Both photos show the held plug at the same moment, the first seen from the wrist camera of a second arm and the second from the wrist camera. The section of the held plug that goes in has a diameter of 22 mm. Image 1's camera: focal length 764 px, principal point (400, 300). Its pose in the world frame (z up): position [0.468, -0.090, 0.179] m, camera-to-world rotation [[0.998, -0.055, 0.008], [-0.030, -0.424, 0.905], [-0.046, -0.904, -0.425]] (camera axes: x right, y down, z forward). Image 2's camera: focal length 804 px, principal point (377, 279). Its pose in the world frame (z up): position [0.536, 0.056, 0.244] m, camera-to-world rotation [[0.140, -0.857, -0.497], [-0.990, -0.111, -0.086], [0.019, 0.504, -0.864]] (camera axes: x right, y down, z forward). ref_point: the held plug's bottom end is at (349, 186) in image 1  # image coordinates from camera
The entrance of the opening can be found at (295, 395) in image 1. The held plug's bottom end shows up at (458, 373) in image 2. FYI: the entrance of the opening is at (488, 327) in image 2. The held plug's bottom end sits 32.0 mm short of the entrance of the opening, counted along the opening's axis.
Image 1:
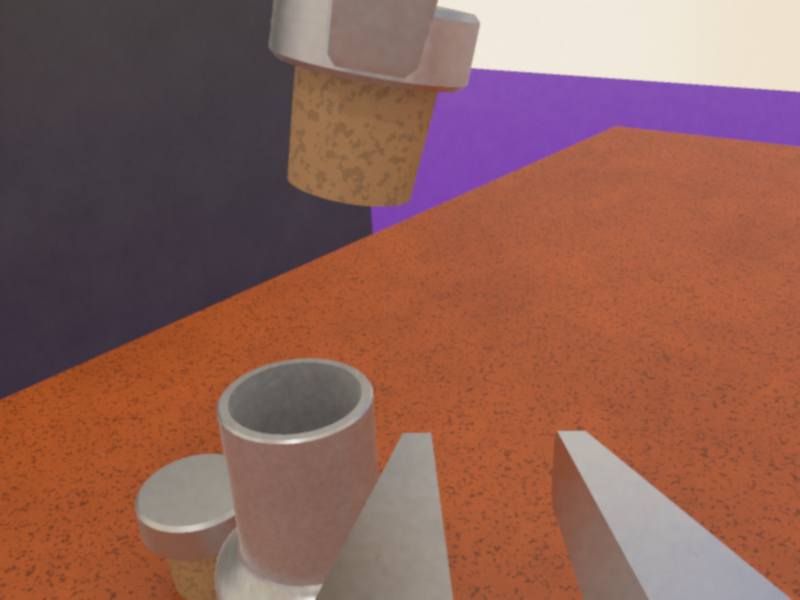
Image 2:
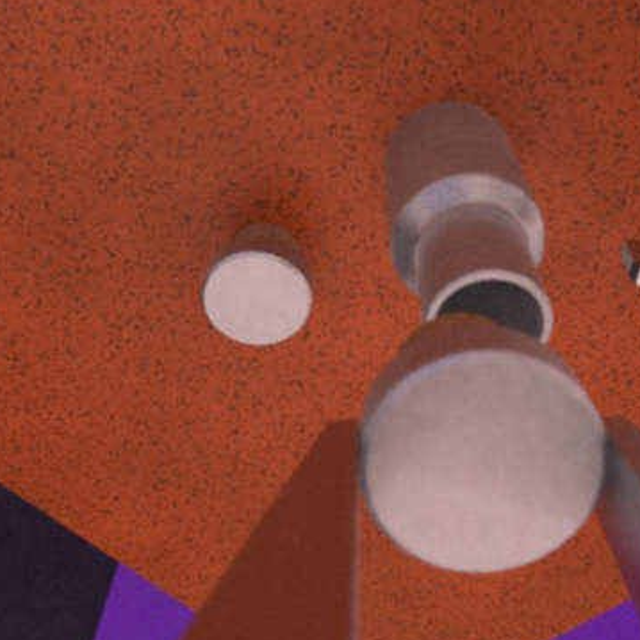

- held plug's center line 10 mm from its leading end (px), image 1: (359, 125)
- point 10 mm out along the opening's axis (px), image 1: (288, 343)
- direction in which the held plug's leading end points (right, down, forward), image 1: [-0.18, 0.91, 0.38]
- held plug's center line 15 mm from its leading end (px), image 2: (469, 417)
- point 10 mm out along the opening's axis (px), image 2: (495, 356)
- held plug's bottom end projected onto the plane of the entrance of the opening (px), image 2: (440, 272)
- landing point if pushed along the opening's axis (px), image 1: (363, 357)
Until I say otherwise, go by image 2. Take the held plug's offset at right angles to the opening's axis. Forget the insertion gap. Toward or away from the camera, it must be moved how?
Away from the camera
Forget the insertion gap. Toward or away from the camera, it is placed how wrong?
Too much toward the camera
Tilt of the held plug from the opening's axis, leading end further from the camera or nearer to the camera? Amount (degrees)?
13 deg further
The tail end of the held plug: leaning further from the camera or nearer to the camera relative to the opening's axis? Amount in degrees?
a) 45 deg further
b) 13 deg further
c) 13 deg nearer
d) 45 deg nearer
c
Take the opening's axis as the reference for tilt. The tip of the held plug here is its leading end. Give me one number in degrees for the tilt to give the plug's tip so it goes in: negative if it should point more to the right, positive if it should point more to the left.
-3°
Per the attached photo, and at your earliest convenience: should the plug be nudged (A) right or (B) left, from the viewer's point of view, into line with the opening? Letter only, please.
A
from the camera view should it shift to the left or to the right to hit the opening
to the right
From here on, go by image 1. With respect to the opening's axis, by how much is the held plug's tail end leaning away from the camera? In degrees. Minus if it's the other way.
1
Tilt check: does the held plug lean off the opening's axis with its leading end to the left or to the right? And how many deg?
13 deg left
